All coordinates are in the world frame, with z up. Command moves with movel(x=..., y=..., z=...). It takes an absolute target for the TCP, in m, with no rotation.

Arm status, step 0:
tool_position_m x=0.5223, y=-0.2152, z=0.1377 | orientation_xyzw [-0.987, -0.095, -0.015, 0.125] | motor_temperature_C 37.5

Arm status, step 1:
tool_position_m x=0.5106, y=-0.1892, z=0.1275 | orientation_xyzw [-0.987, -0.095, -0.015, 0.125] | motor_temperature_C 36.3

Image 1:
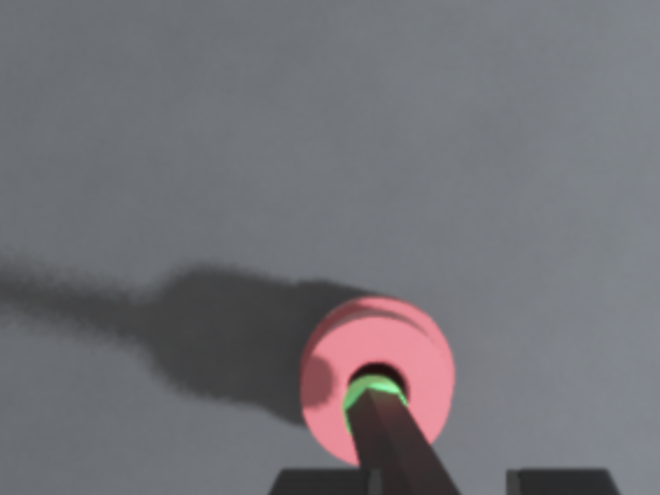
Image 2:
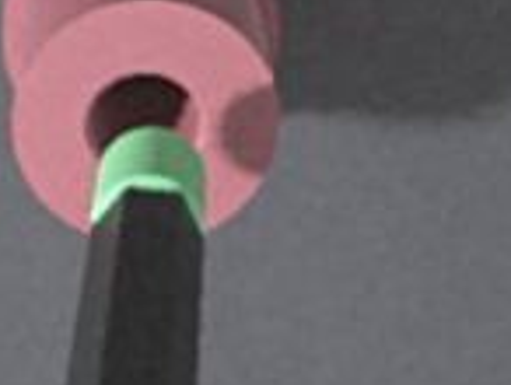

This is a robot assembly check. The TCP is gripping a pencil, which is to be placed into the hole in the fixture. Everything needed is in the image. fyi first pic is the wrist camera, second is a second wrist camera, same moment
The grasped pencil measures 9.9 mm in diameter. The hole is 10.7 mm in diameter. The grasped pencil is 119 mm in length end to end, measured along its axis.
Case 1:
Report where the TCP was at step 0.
x=0.5223, y=-0.2152, z=0.1377
